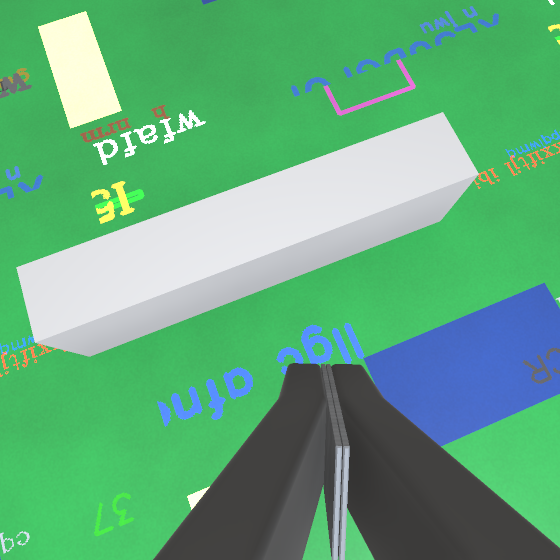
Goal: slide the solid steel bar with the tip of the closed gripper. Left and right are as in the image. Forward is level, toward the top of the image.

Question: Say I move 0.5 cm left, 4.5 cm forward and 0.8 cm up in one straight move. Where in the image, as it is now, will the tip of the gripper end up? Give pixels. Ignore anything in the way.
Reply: (303, 239)

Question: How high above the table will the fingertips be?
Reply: 2.0 cm

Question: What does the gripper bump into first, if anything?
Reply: The solid steel bar

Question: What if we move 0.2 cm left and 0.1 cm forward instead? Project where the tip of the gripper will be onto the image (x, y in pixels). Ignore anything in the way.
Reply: (317, 403)
